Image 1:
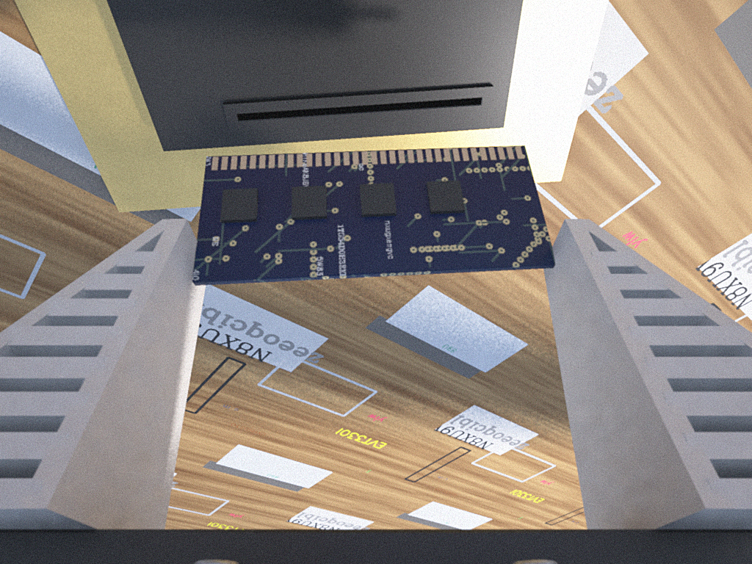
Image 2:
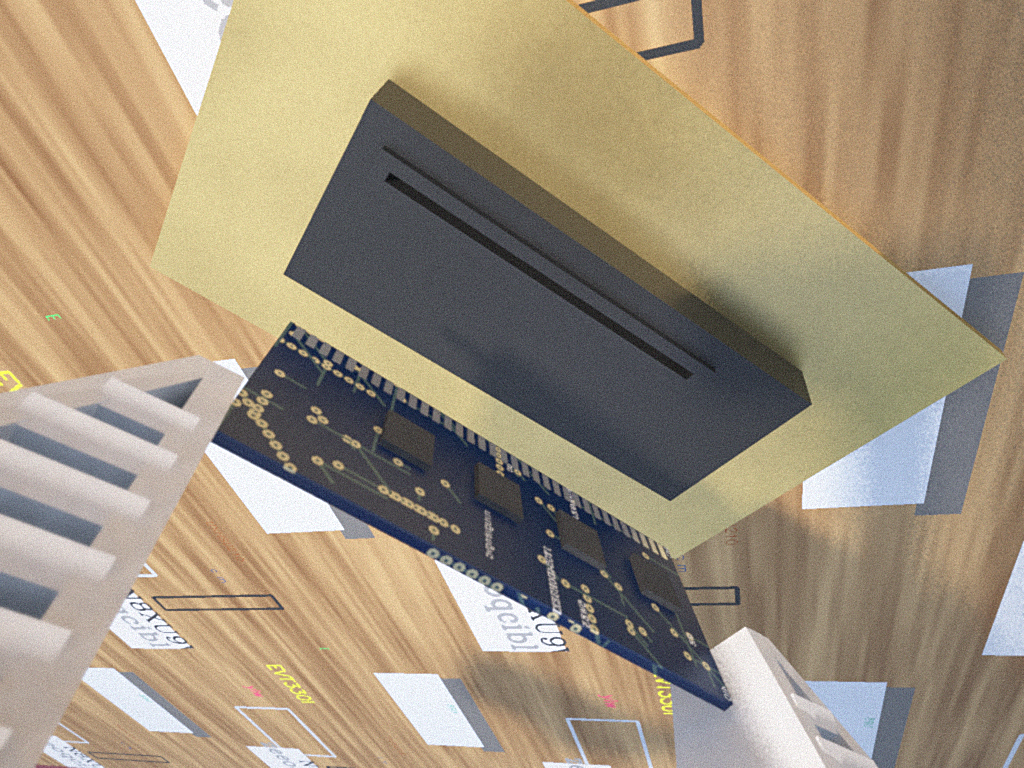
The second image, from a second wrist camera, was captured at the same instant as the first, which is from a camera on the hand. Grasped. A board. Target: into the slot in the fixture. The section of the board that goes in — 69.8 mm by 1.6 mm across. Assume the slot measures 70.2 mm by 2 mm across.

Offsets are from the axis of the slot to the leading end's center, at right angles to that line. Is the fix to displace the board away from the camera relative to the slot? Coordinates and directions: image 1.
Yes
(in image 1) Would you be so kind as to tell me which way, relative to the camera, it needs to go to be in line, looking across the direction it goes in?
Away from the camera
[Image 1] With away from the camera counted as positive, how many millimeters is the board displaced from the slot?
-7.2 mm
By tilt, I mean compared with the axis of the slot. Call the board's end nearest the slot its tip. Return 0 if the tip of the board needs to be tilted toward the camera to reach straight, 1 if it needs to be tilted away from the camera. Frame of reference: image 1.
1
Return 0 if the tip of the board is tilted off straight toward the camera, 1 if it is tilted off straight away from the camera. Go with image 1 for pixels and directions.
0
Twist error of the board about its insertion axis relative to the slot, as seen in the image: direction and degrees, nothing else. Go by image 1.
clockwise 2.2°
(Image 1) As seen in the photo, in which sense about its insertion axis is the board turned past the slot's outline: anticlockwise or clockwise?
clockwise
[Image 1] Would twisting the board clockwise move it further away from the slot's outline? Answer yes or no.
Yes
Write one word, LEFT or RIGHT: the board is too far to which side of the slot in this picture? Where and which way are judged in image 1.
RIGHT
